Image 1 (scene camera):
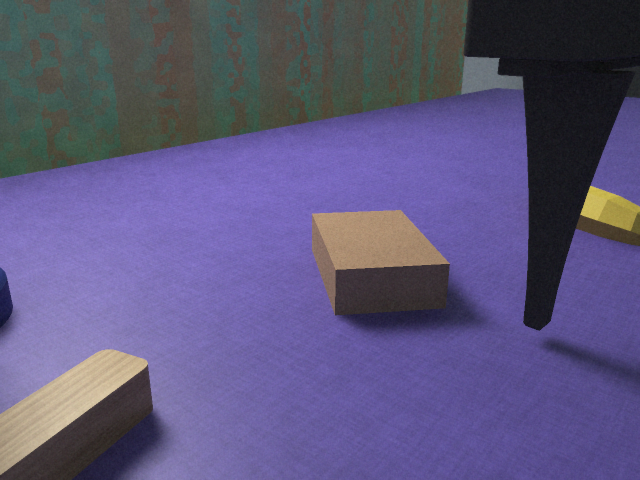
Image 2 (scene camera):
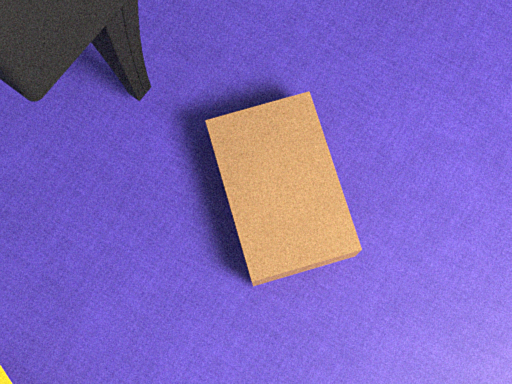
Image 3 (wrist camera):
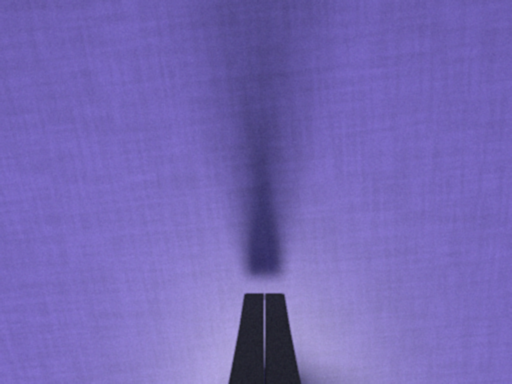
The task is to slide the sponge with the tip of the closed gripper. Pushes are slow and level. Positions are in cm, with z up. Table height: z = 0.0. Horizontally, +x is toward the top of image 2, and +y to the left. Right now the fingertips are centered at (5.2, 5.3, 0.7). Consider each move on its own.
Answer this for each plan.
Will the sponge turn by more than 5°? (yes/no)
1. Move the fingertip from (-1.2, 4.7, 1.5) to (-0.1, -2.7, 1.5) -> yes
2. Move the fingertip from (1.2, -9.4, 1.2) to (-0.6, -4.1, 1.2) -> no
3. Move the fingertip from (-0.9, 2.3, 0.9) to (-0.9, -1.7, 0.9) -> no
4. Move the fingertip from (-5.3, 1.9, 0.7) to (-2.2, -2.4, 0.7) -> yes
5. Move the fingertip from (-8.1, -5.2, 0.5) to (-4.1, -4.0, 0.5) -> no
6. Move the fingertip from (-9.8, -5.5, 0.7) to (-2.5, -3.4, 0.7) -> no
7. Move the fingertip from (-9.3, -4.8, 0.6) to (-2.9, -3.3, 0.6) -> no
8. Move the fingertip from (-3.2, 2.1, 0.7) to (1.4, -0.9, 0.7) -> yes
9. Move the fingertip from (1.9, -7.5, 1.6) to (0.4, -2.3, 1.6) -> yes
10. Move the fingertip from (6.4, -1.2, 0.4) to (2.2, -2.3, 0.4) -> no
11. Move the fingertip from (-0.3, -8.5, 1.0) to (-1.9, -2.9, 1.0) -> yes
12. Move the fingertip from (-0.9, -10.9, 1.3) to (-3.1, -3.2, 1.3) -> yes
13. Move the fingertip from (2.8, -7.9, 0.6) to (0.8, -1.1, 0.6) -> yes
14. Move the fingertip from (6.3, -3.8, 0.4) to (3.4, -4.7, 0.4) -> yes
